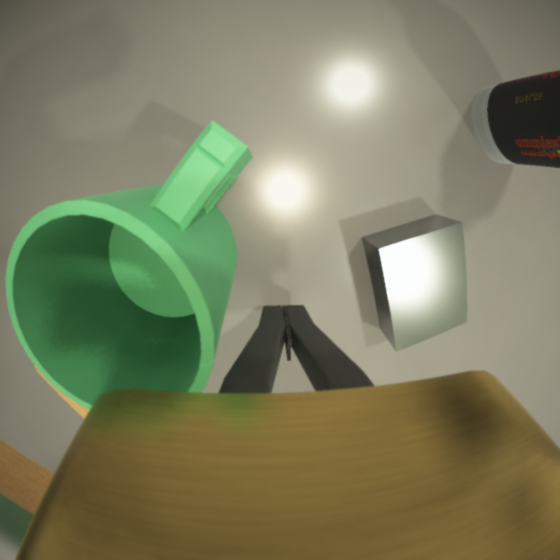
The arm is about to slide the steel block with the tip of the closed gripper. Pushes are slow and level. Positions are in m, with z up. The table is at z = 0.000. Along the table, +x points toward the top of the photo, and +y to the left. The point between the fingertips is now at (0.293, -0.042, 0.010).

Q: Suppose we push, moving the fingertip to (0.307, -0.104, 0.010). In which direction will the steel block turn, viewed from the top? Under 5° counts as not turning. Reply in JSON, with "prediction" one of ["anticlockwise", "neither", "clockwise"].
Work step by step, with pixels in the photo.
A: The push goes from (283, 314) to (403, 284).
In the photo, it goes mostly right.
The center of mass is at (419, 281).
The push's line passes through the center of mass.
Pushing right, through the center of mass, slides it with almost no turn.
Answer: {"prediction": "neither"}
